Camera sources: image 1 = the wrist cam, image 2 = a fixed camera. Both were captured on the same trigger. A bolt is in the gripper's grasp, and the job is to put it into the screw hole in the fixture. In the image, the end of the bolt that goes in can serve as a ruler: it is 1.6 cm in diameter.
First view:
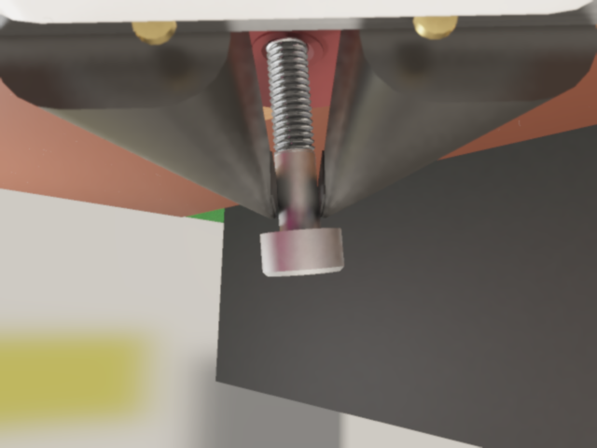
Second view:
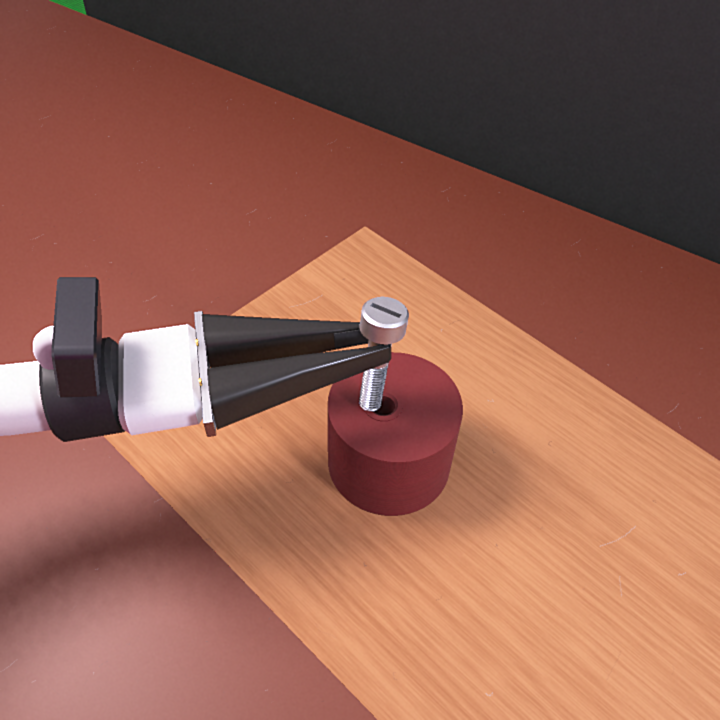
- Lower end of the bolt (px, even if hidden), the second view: (369, 403)
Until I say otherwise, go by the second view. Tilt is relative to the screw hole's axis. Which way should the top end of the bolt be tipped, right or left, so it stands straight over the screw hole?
It should be tipped left.
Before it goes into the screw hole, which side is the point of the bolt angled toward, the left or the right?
It's angled toward the left.
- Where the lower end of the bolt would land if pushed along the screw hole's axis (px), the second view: (369, 406)
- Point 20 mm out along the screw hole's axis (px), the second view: (384, 387)
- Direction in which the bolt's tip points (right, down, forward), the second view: [-0.11, 0.72, 0.69]
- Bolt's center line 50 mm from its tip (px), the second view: (378, 352)
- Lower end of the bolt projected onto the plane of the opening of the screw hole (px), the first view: (286, 38)
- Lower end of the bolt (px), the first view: (286, 46)
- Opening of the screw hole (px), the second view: (383, 404)
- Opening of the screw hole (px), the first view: (287, 52)
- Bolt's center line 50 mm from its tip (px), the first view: (296, 173)
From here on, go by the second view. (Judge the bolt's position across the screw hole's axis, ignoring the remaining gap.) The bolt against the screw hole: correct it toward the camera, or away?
away
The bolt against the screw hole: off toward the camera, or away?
toward the camera
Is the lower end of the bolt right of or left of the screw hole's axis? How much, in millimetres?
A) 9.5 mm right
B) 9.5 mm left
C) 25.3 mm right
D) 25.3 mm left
B
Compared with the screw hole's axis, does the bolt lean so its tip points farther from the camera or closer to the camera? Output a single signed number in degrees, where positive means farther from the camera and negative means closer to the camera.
-7
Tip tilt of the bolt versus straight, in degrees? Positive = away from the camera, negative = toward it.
-7°
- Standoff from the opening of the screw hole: 3.1 mm
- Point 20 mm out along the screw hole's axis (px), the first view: (286, 98)
